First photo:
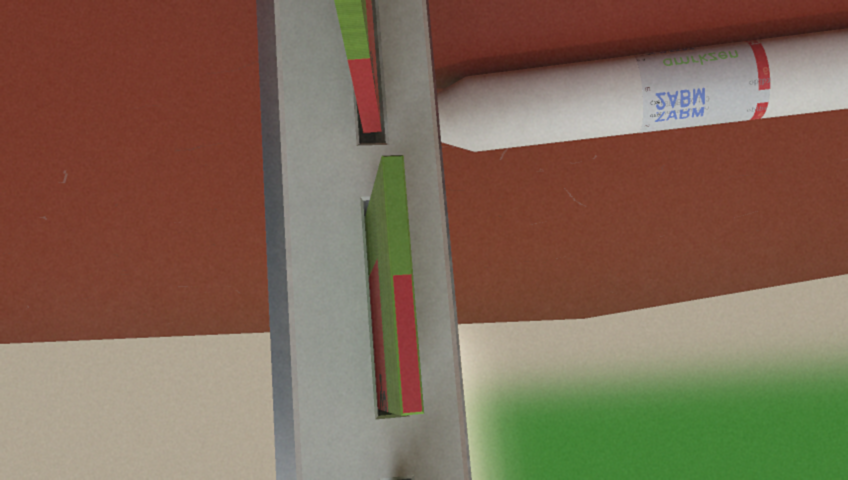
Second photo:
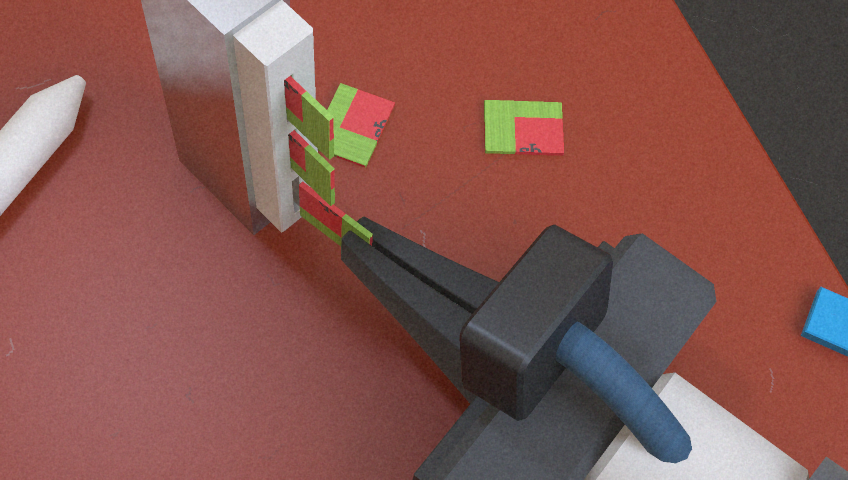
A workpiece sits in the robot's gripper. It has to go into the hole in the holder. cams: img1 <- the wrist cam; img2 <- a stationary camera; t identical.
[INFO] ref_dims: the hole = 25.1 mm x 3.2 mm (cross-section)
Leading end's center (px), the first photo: (365,39)
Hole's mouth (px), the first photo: (365,46)
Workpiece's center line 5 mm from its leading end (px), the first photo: (362,19)
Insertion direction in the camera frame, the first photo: [-0.15, 0.21, 0.97]
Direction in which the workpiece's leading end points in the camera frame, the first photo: [-0.01, 0.22, 0.98]
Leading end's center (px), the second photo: (300,198)
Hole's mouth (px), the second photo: (297,195)
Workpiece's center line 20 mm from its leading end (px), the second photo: (343,230)
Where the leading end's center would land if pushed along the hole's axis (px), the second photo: (297,195)
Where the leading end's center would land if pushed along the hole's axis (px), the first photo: (365,46)

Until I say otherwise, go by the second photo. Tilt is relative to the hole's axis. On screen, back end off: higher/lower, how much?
Higher, 7°

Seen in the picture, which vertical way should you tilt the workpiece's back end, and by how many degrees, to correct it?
Down, 7°

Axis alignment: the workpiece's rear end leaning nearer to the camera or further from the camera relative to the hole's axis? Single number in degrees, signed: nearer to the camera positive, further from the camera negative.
-4

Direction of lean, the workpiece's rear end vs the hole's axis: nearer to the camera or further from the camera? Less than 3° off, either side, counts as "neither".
Further
